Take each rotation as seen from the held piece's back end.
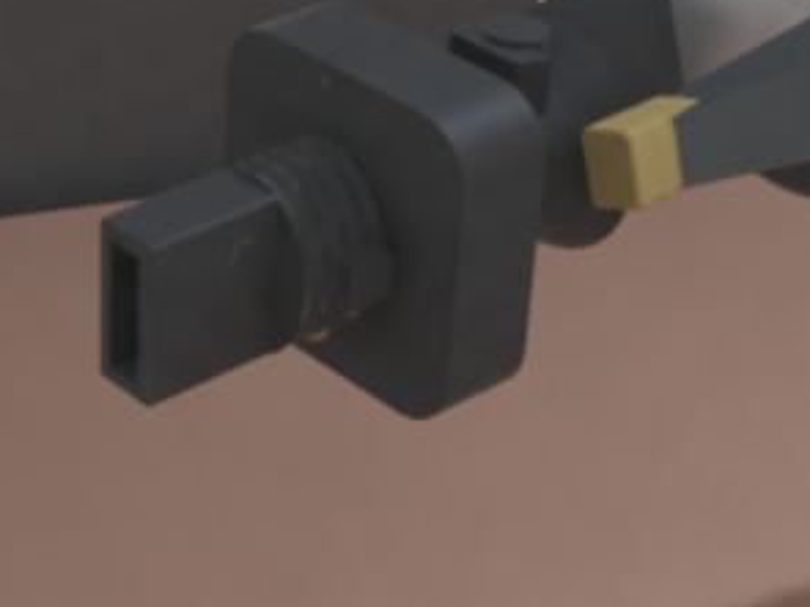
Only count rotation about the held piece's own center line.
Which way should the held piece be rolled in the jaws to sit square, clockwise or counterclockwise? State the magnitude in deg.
clockwise, 20 deg

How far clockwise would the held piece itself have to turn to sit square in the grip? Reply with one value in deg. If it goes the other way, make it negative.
20
